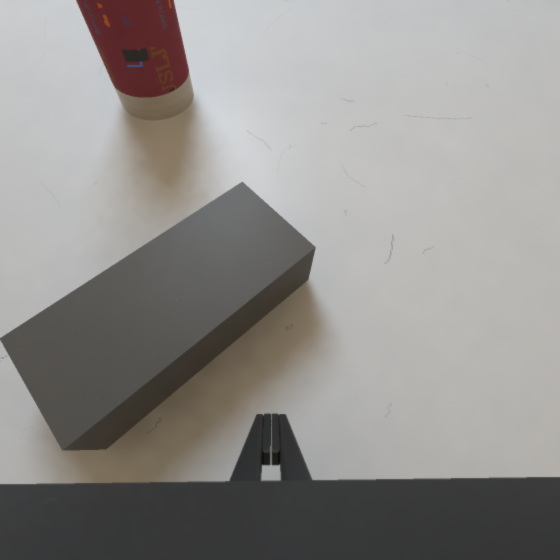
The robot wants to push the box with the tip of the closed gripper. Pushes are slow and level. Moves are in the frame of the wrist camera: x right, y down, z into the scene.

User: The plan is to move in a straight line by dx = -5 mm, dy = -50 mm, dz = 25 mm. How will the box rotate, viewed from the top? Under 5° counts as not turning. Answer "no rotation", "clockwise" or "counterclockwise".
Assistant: counterclockwise

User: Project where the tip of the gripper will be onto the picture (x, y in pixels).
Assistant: [259, 267]

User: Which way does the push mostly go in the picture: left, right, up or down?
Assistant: up

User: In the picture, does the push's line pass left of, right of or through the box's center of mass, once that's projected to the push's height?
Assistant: Right of it

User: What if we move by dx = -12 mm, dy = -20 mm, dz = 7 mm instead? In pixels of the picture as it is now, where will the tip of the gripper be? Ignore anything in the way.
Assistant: [236, 353]

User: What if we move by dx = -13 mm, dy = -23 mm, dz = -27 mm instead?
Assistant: [216, 373]

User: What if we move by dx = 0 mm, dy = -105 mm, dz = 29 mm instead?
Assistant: [273, 136]

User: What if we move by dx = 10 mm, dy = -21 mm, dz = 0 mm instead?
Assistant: [302, 354]
